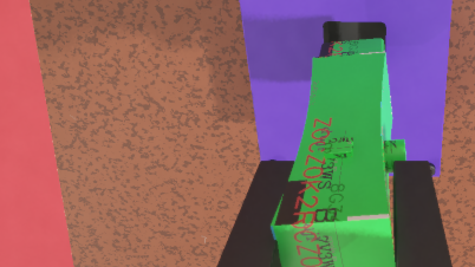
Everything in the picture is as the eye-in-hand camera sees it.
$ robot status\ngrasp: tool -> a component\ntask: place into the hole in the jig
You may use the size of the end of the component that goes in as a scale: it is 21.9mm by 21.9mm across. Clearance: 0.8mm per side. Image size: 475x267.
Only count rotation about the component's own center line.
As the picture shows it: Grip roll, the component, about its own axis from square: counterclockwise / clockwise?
Counterclockwise

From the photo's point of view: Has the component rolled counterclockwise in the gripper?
Yes
